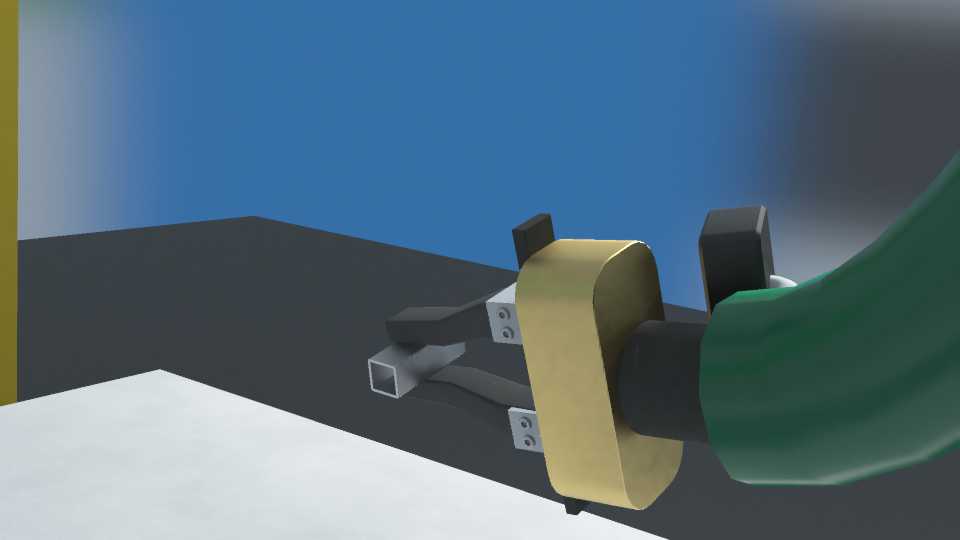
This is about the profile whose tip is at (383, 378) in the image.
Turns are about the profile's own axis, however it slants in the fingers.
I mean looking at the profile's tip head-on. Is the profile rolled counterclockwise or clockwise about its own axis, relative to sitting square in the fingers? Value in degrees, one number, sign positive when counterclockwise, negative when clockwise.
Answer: -9

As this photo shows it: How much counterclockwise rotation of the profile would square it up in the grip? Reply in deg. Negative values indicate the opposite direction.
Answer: 9

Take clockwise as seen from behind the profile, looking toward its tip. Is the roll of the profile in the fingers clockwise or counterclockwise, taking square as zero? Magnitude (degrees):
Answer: Counterclockwise, 9 degrees

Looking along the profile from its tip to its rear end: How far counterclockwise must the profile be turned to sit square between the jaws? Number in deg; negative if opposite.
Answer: 9
